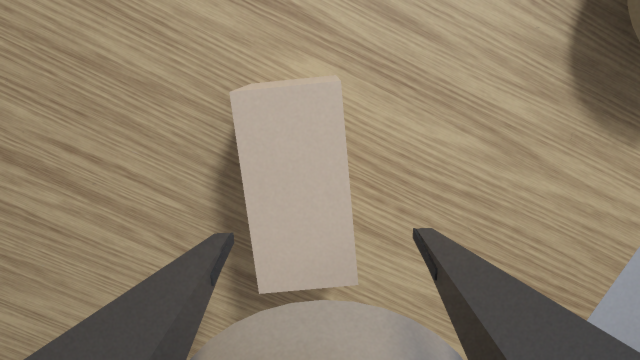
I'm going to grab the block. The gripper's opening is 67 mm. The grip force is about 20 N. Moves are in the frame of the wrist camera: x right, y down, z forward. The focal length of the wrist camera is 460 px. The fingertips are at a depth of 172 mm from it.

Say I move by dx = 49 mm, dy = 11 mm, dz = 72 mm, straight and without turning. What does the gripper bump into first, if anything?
The block
